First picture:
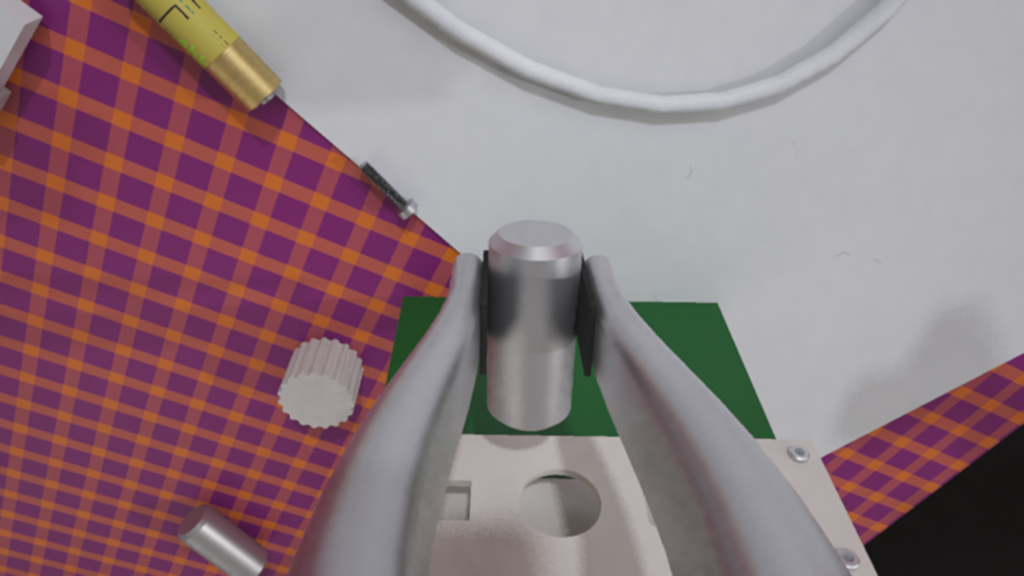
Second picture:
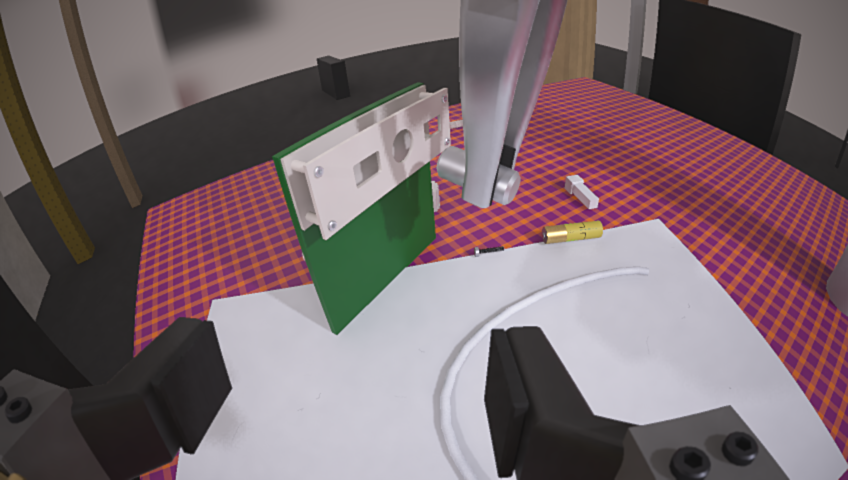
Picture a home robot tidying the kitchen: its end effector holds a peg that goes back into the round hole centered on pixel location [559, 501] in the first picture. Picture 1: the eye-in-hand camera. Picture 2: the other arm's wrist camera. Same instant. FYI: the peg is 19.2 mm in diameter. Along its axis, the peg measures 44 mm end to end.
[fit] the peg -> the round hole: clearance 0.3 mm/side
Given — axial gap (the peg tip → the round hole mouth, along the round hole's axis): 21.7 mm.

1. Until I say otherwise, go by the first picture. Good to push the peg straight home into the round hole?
Not yet. Tilt the peg's rear end 9° closer to the camera, pivoting on its tip. Shift the peg 8.8 mm right and 7.3 mm closer to the camera. Then slide it straight in.

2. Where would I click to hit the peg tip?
(528, 410)

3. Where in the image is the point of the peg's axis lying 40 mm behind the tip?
(535, 250)

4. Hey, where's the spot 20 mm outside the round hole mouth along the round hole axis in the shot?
(565, 443)

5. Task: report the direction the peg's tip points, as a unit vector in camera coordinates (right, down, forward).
[-0.01, 0.91, 0.42]

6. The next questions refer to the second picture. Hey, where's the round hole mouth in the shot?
(403, 146)

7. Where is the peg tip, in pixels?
(444, 160)

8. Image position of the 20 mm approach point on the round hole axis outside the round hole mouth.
(432, 152)

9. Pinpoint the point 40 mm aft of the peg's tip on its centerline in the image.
(507, 187)

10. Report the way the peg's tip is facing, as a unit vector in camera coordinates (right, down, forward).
[-0.82, -0.42, 0.38]

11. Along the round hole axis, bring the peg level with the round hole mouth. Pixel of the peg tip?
(412, 153)

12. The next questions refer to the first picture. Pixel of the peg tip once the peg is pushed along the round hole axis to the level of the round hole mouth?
(525, 473)

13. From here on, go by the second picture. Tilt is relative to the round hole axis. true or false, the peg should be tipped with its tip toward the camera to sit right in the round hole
false

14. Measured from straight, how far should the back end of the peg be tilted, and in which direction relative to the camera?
5°, toward the camera

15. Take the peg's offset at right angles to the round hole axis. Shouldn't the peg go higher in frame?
Yes

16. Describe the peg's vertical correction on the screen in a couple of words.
Move it up
